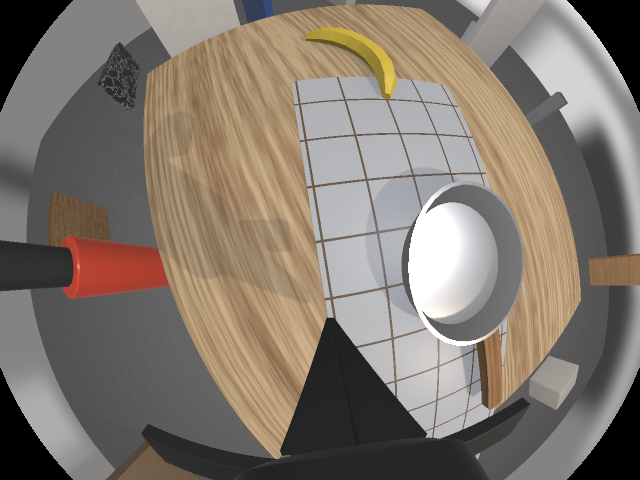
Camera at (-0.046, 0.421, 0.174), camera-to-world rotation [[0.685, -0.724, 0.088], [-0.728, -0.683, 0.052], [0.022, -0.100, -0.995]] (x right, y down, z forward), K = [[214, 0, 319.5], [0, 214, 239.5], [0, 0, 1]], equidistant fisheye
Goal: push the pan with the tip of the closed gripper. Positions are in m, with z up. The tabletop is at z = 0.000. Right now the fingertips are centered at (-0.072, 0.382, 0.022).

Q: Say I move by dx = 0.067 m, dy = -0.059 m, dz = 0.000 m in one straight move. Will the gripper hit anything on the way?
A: Yes
